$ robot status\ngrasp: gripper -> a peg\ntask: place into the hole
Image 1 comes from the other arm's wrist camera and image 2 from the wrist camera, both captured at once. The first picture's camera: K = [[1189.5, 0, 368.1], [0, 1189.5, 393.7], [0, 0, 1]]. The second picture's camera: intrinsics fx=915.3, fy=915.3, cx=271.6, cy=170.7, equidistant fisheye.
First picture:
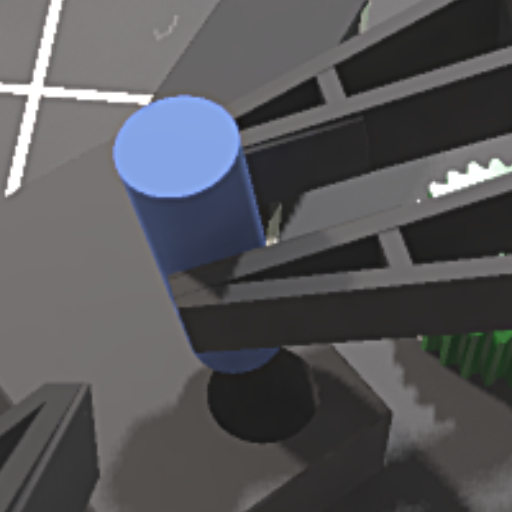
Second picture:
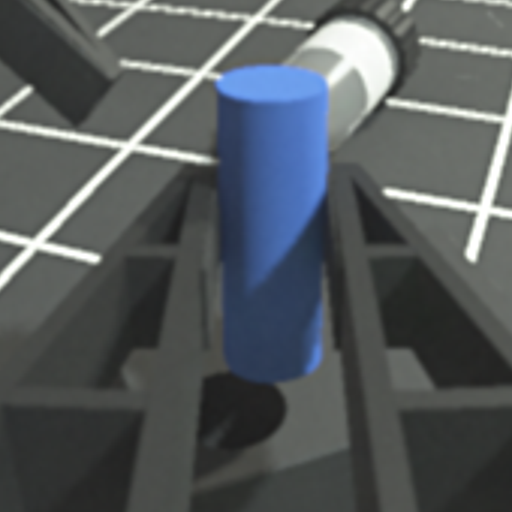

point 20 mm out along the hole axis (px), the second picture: [226, 318]
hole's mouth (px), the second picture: [232, 408]
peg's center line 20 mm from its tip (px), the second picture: [272, 245]
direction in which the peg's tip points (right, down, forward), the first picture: [0.07, 0.45, 0.89]
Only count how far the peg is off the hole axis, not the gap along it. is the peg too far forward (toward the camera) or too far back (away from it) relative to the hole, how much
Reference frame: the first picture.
too far back, 6.1 mm
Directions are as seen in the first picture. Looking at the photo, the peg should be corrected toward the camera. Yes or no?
Yes
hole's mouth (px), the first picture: [263, 393]
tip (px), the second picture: [272, 354]
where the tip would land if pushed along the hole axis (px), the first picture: [238, 361]
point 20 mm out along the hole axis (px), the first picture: [261, 329]
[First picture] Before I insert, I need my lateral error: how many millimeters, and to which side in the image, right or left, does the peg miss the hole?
3.8 mm, left
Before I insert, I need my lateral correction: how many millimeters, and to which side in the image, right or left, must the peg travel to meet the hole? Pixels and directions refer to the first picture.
3.8 mm, right
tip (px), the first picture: [236, 329]
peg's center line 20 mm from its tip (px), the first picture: [214, 259]
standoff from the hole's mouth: 10.2 mm
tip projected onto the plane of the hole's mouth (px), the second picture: [273, 398]
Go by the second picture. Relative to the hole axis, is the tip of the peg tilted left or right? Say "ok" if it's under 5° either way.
ok
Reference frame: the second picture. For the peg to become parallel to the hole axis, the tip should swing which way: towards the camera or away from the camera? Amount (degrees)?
7.7° away
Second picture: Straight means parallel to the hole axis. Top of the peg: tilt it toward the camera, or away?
Toward
